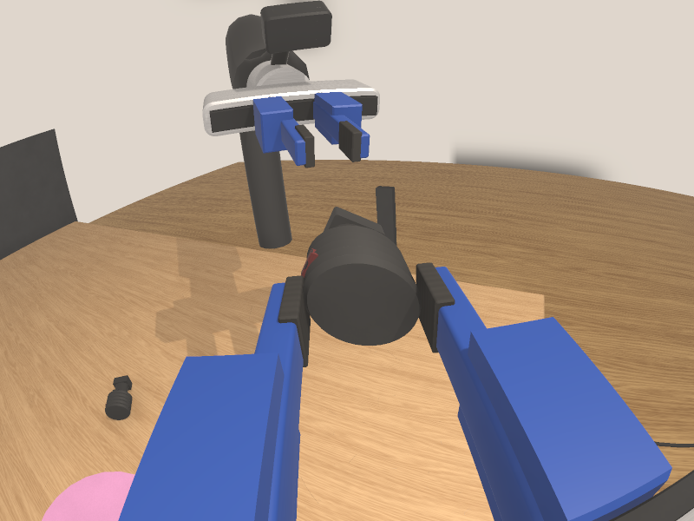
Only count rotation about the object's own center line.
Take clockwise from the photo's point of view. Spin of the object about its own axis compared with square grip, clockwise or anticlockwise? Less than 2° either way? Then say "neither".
clockwise

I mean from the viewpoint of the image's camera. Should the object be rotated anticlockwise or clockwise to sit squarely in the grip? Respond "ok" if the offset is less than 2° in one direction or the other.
anticlockwise

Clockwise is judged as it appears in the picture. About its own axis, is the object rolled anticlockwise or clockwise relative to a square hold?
clockwise

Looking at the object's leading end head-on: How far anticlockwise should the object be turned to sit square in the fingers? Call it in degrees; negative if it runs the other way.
-29
